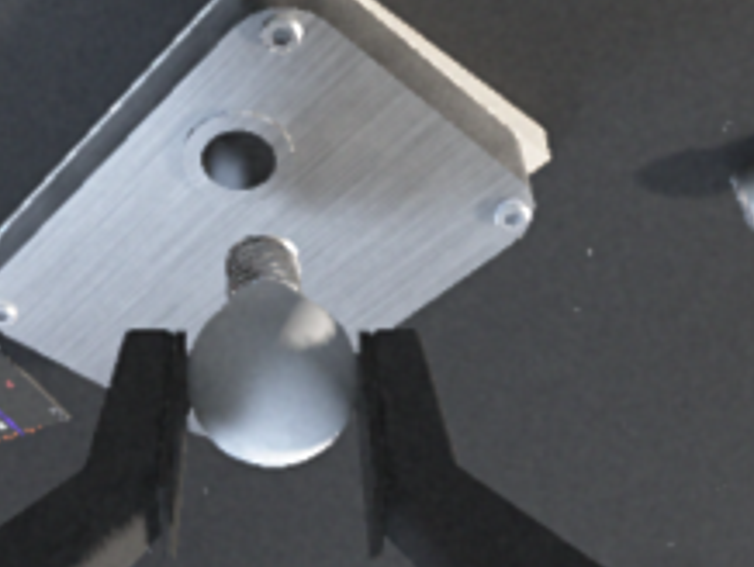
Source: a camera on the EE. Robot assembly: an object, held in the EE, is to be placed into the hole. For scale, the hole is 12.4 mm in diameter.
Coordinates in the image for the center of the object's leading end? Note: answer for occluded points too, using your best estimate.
[261, 260]
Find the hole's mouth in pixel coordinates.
[238, 160]
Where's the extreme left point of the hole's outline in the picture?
[200, 159]
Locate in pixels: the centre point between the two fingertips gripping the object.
[272, 365]
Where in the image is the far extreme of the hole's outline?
[237, 190]
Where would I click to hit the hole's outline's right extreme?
[276, 162]
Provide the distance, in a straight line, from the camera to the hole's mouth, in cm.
18.4 cm
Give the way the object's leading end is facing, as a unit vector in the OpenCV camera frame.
[-0.07, -0.70, 0.71]
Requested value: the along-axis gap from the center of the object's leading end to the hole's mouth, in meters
0.0147 m
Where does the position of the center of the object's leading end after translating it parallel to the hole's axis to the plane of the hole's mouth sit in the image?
[263, 200]
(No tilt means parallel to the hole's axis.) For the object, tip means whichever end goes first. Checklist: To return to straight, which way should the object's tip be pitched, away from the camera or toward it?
The tip should be pitched 5° toward the camera.
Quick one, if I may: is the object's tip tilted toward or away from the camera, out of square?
Away
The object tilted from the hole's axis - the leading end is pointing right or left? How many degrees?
Left, 4 degrees
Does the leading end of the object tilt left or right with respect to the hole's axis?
Left
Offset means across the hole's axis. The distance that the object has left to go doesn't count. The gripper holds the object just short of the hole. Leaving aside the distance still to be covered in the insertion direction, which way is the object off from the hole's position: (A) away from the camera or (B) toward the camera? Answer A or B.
A
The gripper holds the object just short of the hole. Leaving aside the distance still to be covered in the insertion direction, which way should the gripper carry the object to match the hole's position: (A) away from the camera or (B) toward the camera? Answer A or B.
B
